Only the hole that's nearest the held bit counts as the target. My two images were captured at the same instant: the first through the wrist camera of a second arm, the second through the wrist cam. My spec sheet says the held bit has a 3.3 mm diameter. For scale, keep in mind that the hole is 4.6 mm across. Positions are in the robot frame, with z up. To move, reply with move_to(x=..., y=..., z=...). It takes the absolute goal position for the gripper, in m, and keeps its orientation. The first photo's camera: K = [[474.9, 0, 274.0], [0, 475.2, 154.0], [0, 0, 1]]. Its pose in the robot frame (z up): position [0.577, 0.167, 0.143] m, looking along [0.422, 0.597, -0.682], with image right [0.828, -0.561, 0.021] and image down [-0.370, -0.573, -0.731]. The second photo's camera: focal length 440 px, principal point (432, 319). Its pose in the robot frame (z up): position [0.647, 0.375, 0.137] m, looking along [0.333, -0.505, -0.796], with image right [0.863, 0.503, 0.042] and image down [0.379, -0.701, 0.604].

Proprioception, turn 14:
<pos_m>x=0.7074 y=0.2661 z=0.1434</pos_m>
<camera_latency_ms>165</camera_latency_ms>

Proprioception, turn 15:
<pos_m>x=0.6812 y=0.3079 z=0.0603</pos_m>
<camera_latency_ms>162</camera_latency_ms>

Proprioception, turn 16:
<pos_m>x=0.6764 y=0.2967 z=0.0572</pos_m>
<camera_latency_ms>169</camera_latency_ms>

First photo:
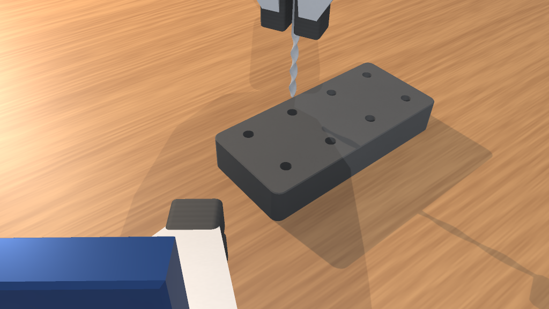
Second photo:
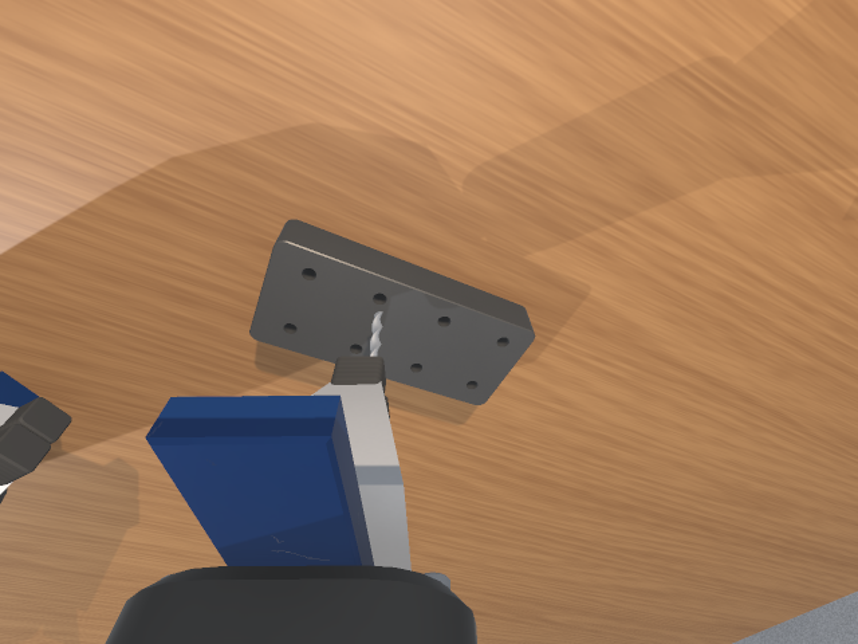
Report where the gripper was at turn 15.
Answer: x=0.6812 y=0.3079 z=0.0603

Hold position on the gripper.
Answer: move_to(x=0.6764, y=0.2967, z=0.0572)

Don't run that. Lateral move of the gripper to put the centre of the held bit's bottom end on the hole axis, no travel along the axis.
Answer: move_to(x=0.6766, y=0.2962, z=0.0572)

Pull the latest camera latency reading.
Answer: 169 ms
